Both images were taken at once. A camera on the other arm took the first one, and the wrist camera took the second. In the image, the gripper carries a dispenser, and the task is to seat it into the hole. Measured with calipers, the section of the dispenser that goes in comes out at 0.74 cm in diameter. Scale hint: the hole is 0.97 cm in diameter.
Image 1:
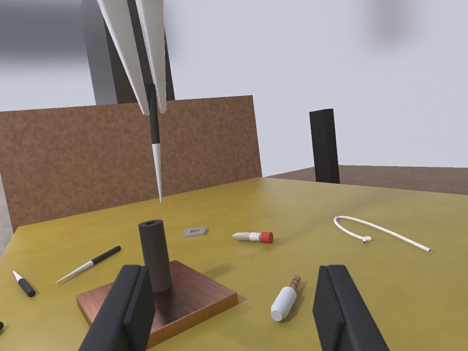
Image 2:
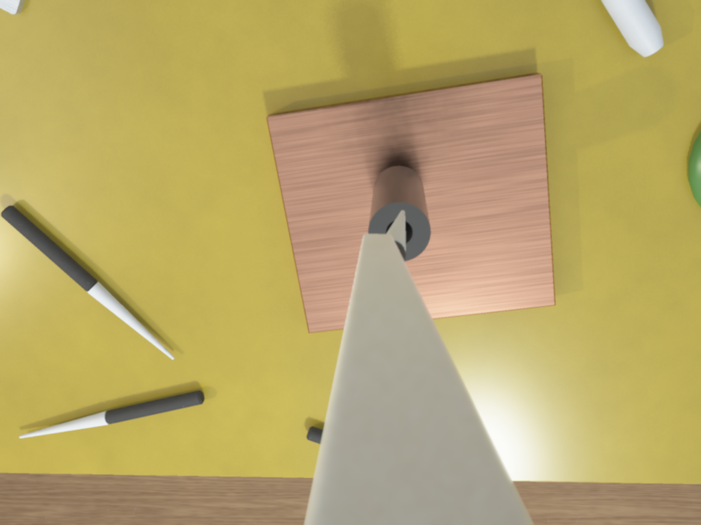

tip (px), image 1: x=161, y=202
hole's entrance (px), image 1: x=150, y=223
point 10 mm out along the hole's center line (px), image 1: x=148, y=212
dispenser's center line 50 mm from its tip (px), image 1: x=156, y=148
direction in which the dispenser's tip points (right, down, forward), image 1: [0.08, 1.00, 0.02]
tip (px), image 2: x=402, y=212
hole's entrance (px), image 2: x=399, y=232
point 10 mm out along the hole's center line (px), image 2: x=399, y=241
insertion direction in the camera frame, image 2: [0.07, -0.34, 0.94]
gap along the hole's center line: 17 mm
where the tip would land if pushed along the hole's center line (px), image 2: x=402, y=199
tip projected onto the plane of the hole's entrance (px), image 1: x=163, y=220
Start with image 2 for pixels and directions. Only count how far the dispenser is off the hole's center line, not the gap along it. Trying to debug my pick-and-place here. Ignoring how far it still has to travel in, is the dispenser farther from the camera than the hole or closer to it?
Closer
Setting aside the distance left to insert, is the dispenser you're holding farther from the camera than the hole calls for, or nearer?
Nearer
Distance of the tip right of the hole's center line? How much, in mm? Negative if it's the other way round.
+1
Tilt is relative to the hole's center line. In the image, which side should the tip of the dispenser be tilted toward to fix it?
Left
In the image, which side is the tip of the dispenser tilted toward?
Right
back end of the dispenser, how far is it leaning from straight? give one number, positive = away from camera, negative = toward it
-5°
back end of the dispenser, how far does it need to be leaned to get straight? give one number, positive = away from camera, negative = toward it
+5°
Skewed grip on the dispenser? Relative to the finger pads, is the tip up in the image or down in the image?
down
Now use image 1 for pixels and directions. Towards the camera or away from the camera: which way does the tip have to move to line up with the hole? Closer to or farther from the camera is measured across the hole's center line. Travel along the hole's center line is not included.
towards
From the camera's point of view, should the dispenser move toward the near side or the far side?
Toward the near side.
